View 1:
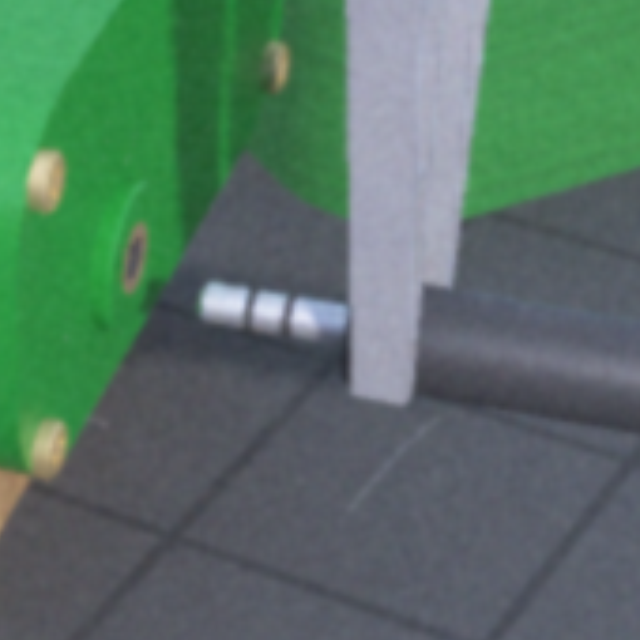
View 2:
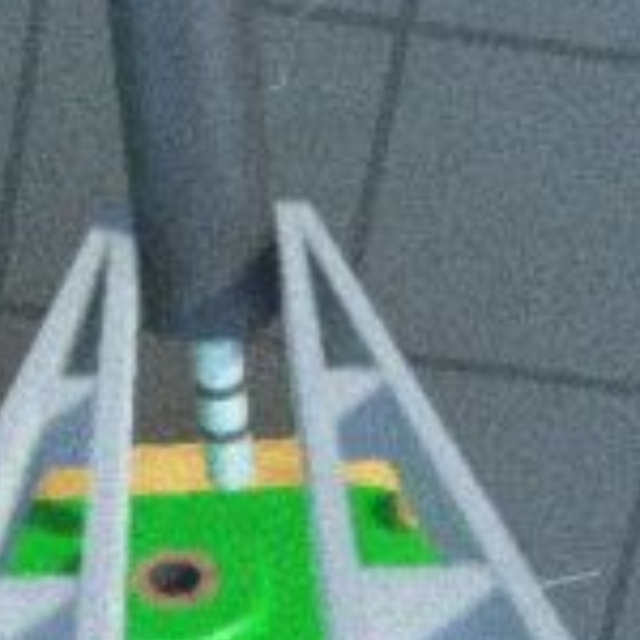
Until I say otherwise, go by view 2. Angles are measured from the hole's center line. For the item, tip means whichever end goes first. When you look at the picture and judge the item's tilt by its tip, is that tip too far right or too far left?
The tip is too far right.
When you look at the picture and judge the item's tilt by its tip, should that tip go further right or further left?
The tip should go further left.
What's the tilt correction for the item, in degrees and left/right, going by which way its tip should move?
3.4° left
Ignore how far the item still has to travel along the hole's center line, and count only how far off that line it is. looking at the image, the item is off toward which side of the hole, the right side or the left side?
the right side
